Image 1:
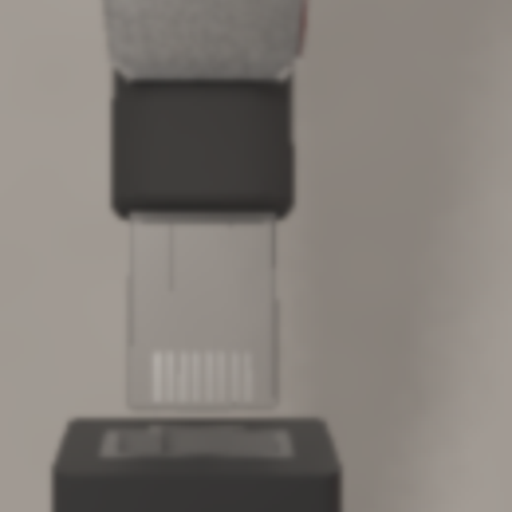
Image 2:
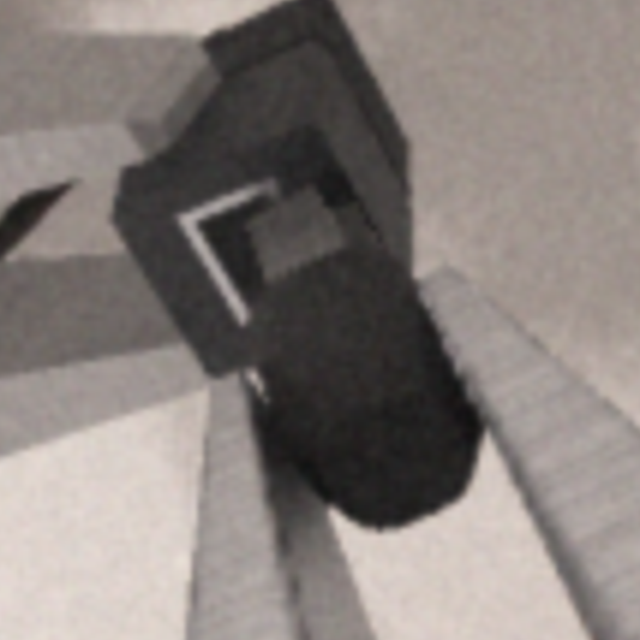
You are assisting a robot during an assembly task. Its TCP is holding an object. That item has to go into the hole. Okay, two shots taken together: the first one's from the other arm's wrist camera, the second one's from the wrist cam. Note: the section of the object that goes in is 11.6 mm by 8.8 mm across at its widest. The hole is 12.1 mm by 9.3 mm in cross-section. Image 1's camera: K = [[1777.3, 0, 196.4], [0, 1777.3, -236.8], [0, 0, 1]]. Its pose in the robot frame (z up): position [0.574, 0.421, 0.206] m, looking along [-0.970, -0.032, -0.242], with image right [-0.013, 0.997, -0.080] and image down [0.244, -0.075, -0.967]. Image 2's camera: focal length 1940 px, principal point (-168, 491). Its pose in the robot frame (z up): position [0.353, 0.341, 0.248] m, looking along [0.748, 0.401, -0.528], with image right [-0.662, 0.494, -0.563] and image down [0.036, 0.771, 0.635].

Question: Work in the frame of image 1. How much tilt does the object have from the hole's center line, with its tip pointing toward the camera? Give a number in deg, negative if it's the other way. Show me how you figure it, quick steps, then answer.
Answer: If it were straight, the object would be seen about 80° from end-on
It's seen about 92° from end-on
Its rear end leans 92 - 80 = 12° away from the camera, so its tip points toward the camera
Answer: 12
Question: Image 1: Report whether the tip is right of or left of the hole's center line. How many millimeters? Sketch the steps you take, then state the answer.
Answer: Tip at (202, 409), hole at (196, 443)
Gap along the axis ≈ 1.6 mm
Pushed straight in, it lands at (202, 431)
Its miss has a component of 5.8 px right
Scale that way ≈ 12.99 px/mm
Offset = 5.8 / 12.99 = 0.4 mm
Answer: Right, 0.4 mm
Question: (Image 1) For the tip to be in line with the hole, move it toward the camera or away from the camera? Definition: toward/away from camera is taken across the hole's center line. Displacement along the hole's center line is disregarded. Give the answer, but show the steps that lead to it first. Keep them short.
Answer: Image 1: tip at (202, 409), hole at (196, 443)
Image 2: tip at (309, 253), hole at (261, 259)
Let g be the gap along the axis, d the offset away from image 1's camera, and s the offset to the right in image 1
s ≈ 0.4 mm
In image 1 it looks 2.5 mm out along the axis: 0.98 g + 0.2 d = 2.5
In image 2 it looks 4.0 mm across the axis (right is positive): 0.86 d + 0.51 s = 4.0
Solving: g = 1.7 mm, d = 4.4 mm
Answer: Toward
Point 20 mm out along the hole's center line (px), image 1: (196, 173)
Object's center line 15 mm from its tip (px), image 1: (202, 214)
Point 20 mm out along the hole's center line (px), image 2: (249, 388)
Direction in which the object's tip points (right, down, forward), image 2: [0.03, -0.53, 0.84]
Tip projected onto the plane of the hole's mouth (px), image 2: (309, 244)
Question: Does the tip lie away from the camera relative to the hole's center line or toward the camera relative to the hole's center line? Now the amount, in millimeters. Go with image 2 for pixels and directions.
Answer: Toward, 1.8 mm
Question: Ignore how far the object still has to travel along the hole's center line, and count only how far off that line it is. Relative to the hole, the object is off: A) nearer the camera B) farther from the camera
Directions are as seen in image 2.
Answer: A
